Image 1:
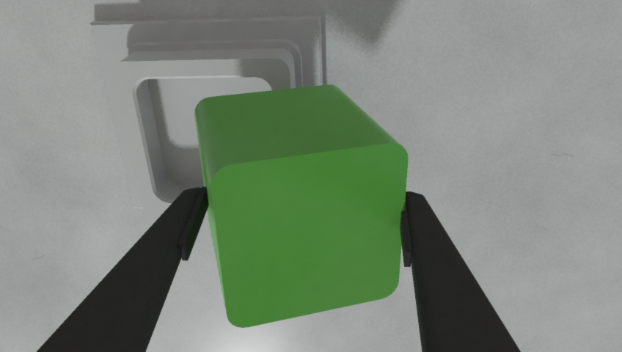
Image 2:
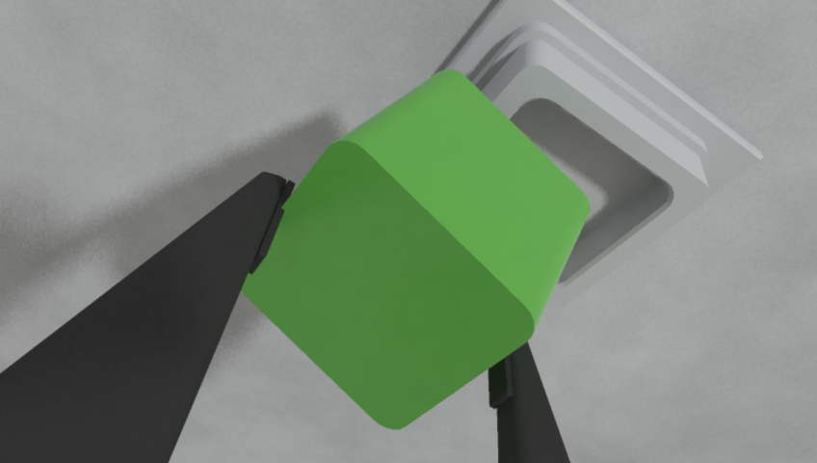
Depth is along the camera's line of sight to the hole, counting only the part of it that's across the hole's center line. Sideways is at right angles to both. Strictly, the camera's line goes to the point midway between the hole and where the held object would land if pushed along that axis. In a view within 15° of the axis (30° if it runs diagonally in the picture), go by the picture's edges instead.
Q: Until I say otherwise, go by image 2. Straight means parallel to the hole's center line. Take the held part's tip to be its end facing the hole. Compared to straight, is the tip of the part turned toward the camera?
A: No
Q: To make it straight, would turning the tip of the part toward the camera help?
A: Yes
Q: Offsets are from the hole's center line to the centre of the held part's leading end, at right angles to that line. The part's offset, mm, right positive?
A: -19 mm
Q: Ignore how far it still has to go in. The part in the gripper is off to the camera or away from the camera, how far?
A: To the camera, 12 mm.
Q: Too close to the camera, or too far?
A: Too close.
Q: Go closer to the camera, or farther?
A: Farther.
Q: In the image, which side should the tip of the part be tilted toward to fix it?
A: Left
